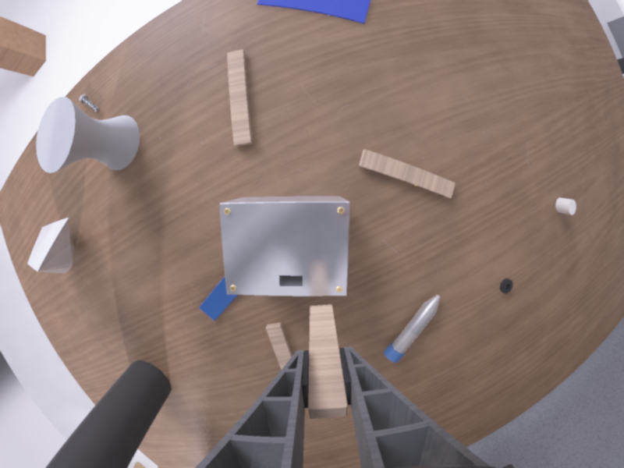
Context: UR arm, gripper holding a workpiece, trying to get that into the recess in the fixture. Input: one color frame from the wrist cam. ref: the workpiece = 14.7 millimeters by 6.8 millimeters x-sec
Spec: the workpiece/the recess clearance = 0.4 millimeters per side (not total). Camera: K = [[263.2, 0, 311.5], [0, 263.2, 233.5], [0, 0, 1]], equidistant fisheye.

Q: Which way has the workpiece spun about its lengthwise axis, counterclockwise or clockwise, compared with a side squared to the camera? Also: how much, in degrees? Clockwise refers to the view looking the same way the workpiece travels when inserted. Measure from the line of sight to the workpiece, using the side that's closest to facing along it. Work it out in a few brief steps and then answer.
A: Across its tip, its midline runs from [311, 310] to [331, 308]
Square to the camera, that would run from [311, 310] to [331, 308]
So it's rolled about 0°
So: 0°

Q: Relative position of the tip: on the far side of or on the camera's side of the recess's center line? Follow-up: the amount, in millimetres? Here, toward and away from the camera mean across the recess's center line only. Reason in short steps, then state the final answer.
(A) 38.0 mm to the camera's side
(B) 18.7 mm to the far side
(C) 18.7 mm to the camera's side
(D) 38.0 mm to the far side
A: Tip at [321, 309], recess at [290, 280]
Gap along the axis ≈ 2.9 mm
Pushed straight in, it lands at [321, 307]
Its miss has a component of 25.1 px away from the camera
Scale that way ≈ 1.34 px/mm
Offset = 25.1 / 1.34 = 18.7 mm
So: B

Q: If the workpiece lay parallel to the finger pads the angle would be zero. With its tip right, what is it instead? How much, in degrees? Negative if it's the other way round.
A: 0
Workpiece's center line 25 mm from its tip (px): [322, 328]
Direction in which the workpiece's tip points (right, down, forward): [0.00, -0.20, 0.98]
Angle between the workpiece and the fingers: 7°
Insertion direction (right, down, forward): [0.00, -0.20, 0.98]
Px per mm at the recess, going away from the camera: 1.4
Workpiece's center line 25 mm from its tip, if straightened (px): [322, 328]
